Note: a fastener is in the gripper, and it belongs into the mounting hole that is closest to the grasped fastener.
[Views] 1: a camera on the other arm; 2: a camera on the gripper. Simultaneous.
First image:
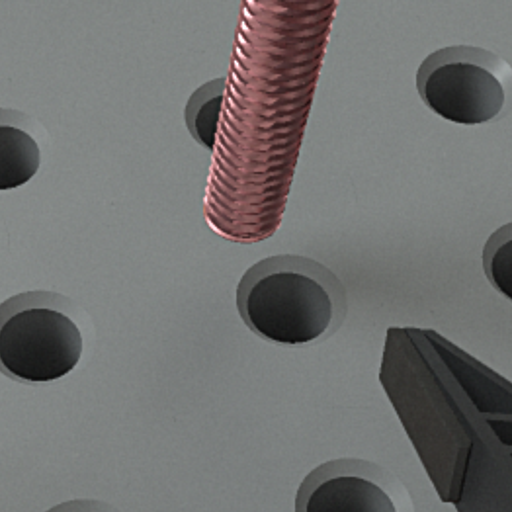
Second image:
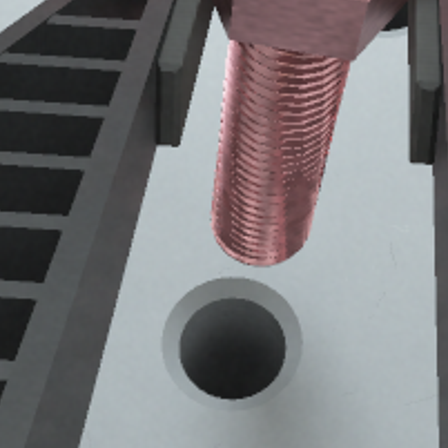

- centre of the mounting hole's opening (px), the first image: (291, 300)
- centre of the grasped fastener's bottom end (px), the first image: (241, 214)
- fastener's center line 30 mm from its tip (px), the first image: (276, 57)
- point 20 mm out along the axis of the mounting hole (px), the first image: (315, 220)
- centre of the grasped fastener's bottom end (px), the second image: (260, 221)
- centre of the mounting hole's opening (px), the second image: (232, 343)
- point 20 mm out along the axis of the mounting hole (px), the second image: (228, 286)
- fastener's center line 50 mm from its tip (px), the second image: (295, 20)
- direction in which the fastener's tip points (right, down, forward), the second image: [-0.09, 0.37, 0.93]
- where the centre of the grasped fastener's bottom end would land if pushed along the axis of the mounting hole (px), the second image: (261, 264)
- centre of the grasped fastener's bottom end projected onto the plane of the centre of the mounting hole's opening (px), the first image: (229, 270)

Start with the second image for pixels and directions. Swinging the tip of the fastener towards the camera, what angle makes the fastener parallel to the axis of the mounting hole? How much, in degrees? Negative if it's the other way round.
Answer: +0.3

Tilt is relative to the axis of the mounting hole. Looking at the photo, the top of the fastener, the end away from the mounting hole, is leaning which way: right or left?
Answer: right

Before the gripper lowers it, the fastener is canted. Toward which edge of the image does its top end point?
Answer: Right

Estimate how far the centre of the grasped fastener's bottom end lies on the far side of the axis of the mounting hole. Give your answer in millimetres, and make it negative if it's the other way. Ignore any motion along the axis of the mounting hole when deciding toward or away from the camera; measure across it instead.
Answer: +10.0

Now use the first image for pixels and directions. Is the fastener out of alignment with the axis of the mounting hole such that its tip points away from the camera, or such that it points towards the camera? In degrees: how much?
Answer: towards, 4.2 degrees

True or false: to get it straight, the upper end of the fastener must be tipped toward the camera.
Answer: True
